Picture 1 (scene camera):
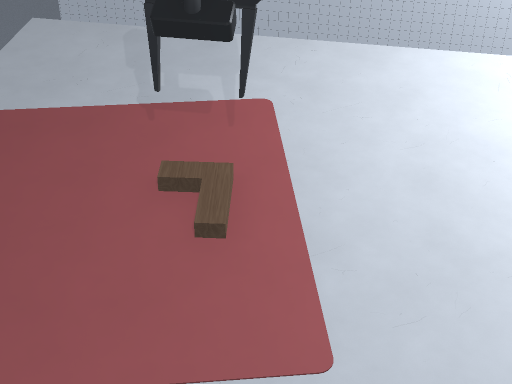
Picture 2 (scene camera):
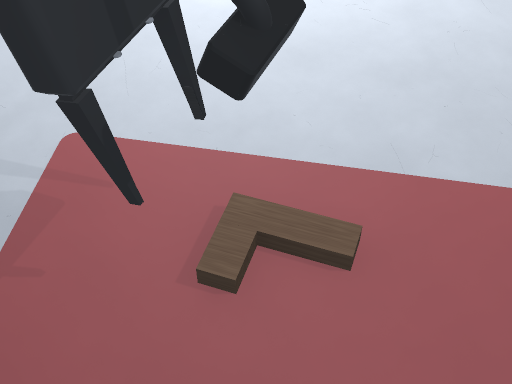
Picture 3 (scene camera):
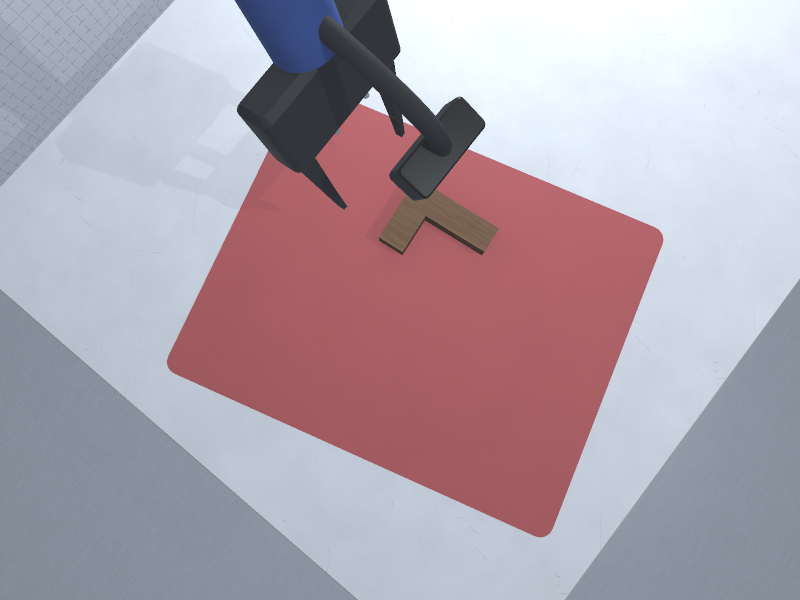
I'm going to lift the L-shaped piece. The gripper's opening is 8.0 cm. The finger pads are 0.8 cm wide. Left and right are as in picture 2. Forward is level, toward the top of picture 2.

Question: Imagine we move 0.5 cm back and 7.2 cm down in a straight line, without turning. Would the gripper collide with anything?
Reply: No
